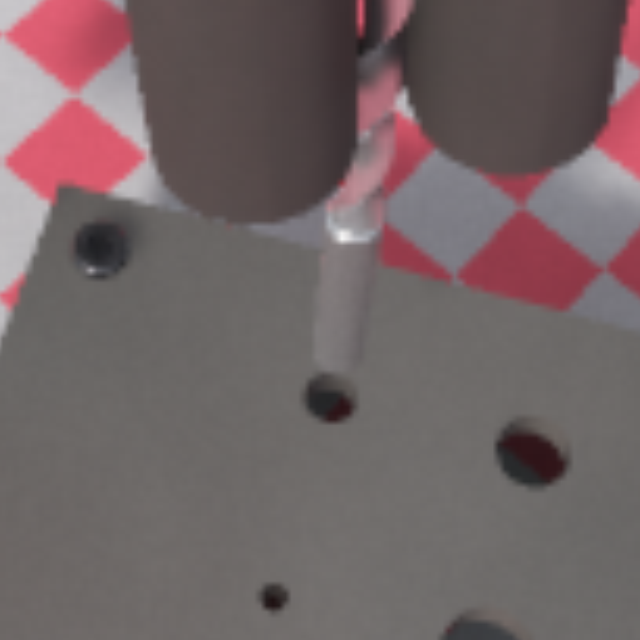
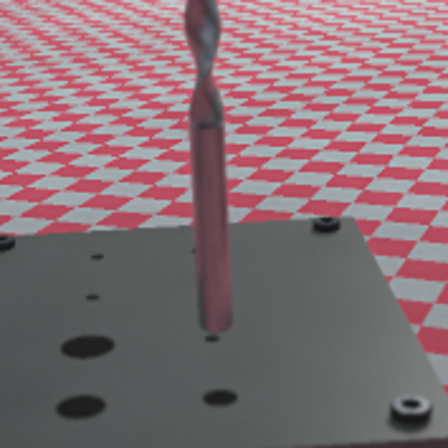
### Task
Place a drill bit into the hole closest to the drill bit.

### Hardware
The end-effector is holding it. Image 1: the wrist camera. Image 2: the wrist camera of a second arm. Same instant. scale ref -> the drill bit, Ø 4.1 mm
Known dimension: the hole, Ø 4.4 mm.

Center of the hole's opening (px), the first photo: [331, 397]
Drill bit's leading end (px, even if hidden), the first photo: [338, 352]
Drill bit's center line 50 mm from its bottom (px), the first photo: [378, 28]
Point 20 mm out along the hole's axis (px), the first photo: [342, 300]
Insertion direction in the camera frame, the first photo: [-0.06, 0.53, 0.85]
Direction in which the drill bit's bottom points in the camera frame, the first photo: [-0.06, 0.53, 0.85]
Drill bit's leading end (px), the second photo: [215, 327]
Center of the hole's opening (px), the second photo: [220, 398]
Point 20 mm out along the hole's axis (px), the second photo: [213, 245]
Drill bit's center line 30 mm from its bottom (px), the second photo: [204, 74]
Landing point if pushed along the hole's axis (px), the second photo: [219, 398]
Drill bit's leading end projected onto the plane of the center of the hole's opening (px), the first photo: [332, 396]
